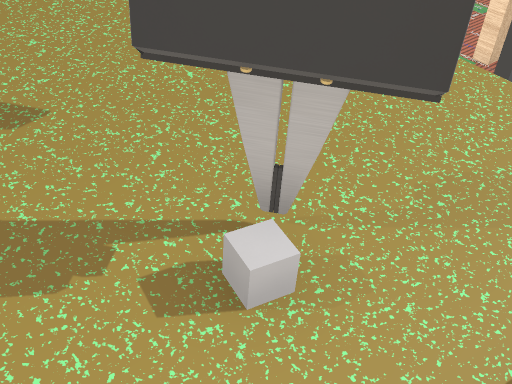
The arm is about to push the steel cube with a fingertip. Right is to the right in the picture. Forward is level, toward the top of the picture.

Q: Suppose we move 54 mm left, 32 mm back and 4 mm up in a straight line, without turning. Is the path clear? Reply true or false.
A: true
